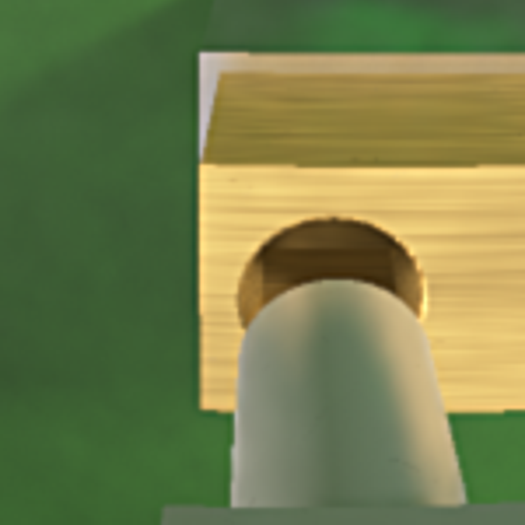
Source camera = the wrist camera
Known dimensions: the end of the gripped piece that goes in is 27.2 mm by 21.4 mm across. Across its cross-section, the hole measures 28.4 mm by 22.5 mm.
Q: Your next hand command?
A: It's lined up and straight, so guide it straight in.
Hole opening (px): (332, 300)
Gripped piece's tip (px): (334, 364)
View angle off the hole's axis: 27 deg
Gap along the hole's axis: 21.1 mm
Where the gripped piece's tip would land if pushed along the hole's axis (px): (332, 300)
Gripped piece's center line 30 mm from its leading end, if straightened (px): (338, 478)
